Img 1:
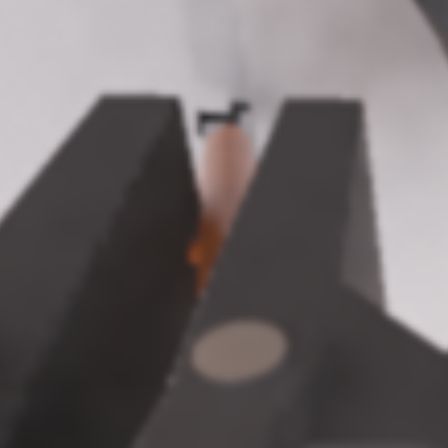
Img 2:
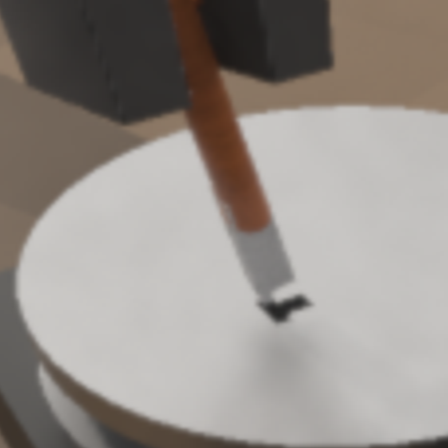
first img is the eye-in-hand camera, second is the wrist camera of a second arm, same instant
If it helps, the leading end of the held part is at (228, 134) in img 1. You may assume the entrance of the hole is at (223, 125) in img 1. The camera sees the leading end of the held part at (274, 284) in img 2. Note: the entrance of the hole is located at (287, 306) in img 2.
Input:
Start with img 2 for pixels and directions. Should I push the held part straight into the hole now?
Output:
No. Swing the held part's tail end 11.4° to the right and 10.9° away from the viewer, pivoting on its tip. Turn it 4.3° anticlockwise, as seen from its tail end. Shift the held part 1.0 mm to the right and 1.0 mm away from the viewer. Then push it straight in.
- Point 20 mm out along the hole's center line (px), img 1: (152, 213)
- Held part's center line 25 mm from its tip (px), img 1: (228, 228)
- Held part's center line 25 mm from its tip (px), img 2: (190, 63)
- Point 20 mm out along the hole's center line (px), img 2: (269, 115)
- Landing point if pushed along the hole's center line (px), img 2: (277, 312)
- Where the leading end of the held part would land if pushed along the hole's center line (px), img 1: (238, 121)

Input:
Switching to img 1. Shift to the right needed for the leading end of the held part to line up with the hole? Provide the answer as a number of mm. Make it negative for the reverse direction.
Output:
-1.4

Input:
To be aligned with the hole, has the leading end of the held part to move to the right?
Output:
No
